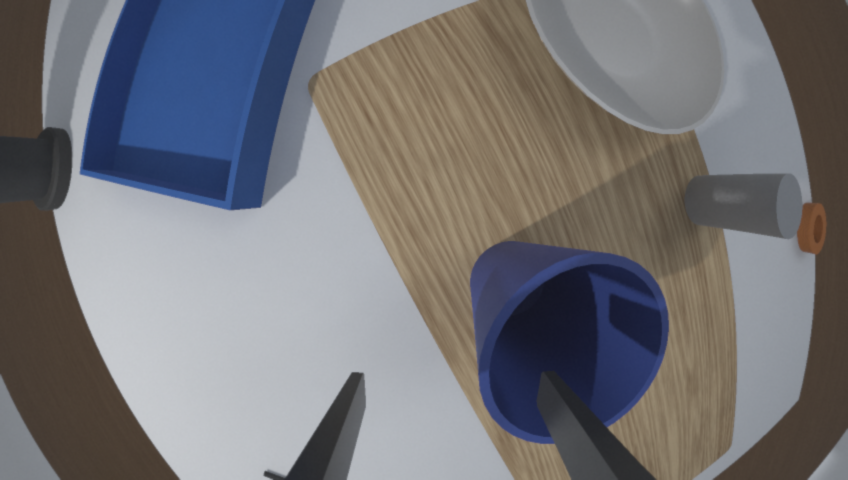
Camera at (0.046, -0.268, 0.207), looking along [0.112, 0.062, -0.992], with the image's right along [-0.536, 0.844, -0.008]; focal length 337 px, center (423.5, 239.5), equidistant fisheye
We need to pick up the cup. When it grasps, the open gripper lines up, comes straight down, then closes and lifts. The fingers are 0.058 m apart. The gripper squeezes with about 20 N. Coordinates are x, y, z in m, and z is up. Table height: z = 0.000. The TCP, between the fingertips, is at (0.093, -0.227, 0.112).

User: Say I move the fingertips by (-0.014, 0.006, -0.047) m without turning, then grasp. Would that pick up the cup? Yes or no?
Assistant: Yes

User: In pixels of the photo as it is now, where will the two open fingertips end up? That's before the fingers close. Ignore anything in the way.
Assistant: (410, 317) and (536, 316)

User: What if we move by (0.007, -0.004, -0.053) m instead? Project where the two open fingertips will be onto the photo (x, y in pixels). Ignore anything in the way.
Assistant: (369, 334) and (491, 336)

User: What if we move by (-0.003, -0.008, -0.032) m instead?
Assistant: (365, 333) and (506, 334)

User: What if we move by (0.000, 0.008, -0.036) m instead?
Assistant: (396, 353) and (528, 352)
